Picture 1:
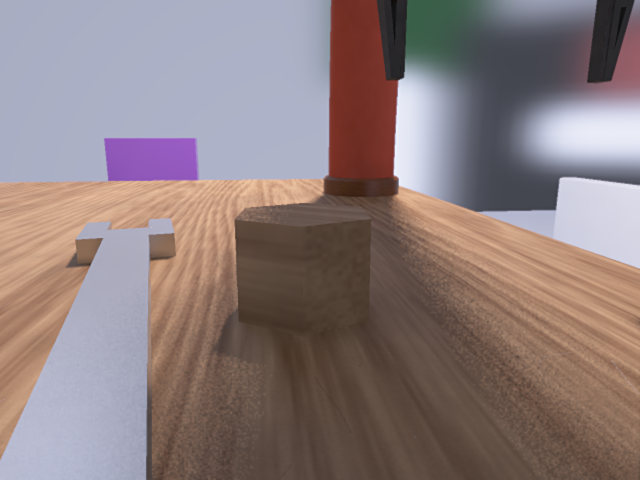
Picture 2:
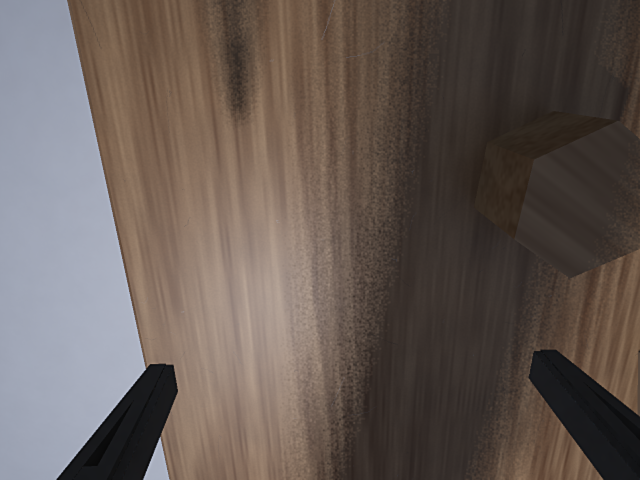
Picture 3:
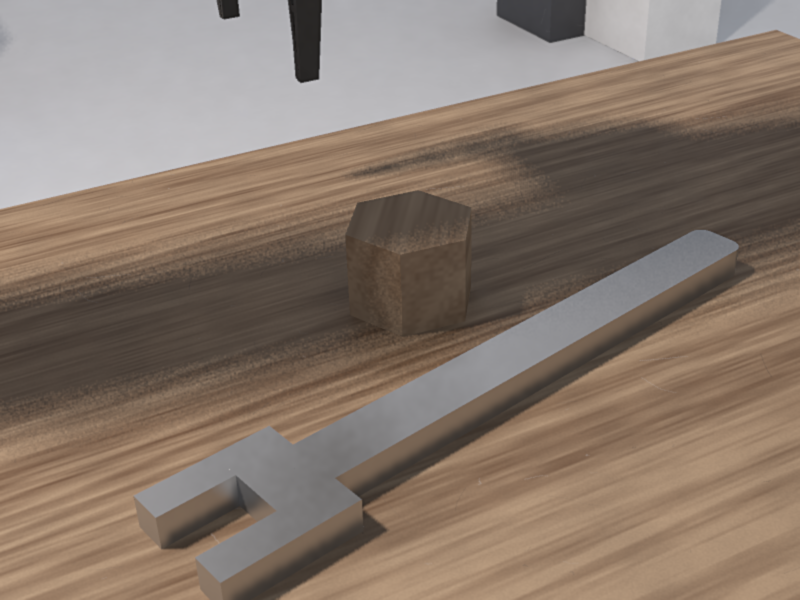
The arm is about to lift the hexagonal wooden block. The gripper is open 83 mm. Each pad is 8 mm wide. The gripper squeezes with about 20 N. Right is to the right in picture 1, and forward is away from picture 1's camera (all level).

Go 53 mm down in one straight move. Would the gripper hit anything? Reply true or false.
false
